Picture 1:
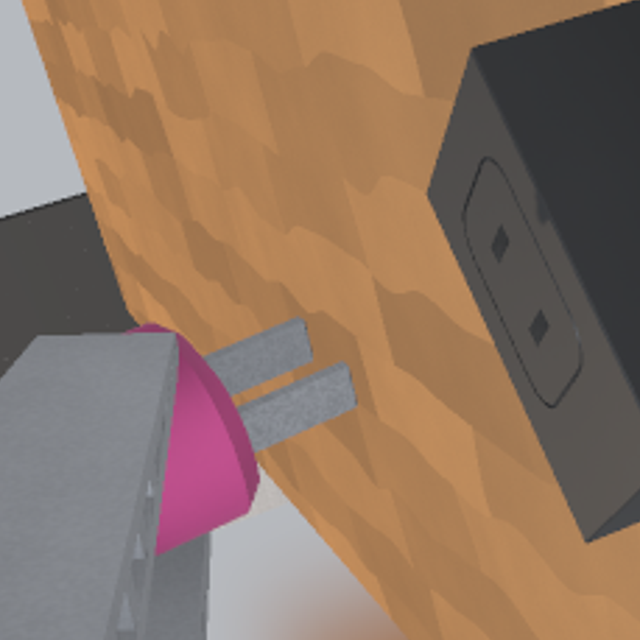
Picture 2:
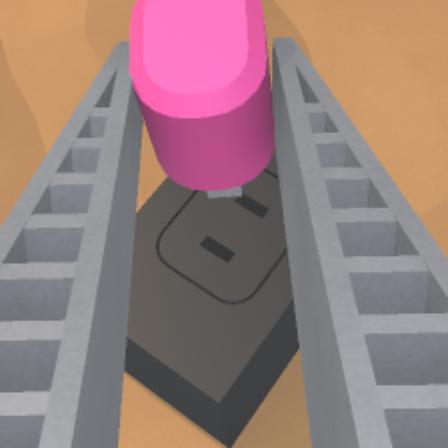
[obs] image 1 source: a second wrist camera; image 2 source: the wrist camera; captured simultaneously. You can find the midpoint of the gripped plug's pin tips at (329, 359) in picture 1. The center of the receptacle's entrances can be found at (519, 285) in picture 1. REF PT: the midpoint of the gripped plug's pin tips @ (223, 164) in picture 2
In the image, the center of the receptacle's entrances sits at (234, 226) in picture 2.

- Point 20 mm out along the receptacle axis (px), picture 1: (380, 334)
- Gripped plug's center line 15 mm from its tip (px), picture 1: (221, 407)
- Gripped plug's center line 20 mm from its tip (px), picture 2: (212, 112)
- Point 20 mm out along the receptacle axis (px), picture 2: (227, 178)
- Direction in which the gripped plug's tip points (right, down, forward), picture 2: [0.12, 0.55, 0.82]
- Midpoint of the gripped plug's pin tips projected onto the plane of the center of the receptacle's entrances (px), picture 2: (234, 232)
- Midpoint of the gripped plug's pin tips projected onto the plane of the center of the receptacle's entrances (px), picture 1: (524, 291)
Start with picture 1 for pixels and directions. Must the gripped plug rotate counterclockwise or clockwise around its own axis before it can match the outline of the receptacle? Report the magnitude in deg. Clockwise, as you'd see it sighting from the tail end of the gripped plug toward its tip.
37.9 degrees clockwise
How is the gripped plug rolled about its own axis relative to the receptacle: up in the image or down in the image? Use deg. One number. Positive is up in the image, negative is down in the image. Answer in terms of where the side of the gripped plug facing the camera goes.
37.9
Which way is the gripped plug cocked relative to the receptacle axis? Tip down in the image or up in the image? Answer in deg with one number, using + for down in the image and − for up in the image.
-4.1
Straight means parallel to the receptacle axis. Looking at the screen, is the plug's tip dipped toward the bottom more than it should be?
No
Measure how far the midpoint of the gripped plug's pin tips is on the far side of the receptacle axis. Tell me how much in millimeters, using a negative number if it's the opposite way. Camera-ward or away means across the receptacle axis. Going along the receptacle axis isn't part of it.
-1.0
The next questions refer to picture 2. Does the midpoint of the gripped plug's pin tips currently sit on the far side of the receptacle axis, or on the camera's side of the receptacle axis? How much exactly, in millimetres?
1.4 mm to the camera's side
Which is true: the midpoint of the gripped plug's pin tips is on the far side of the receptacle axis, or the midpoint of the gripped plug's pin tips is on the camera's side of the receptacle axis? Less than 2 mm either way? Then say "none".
none
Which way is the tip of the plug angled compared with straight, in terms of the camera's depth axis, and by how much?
Away from the camera, 5.3°
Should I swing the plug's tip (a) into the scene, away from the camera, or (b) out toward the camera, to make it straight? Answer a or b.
b
